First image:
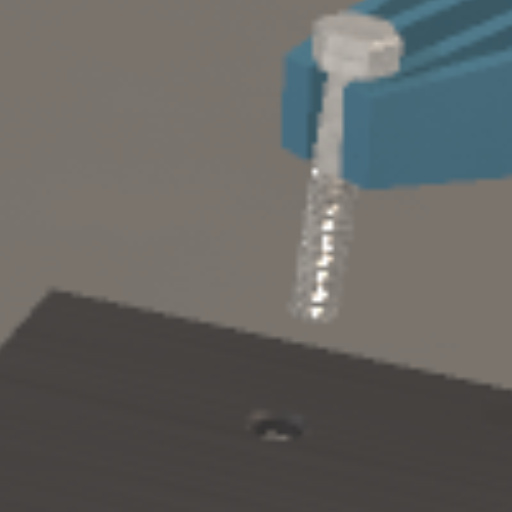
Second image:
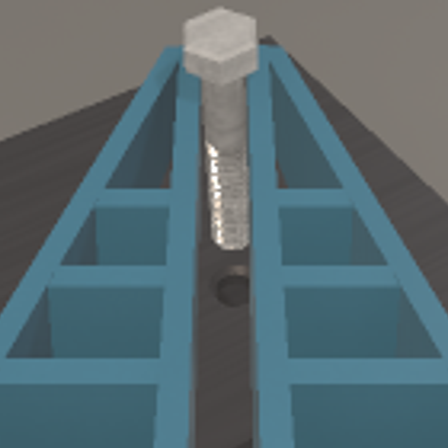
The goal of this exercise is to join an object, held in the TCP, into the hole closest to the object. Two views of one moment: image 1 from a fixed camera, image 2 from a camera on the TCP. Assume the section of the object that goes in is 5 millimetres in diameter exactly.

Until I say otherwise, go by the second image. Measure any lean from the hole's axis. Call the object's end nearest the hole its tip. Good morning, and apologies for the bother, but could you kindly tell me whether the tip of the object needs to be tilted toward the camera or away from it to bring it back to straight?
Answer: Toward

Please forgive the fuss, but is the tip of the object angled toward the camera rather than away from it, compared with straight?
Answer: No

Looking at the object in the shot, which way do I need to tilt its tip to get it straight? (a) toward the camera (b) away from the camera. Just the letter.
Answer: a

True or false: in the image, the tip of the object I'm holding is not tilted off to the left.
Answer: True

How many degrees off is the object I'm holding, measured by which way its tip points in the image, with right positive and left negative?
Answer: 2°

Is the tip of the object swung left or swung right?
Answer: It's swung right.

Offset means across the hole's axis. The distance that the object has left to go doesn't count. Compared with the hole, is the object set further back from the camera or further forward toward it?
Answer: Further forward

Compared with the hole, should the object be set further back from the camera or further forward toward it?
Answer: Further back
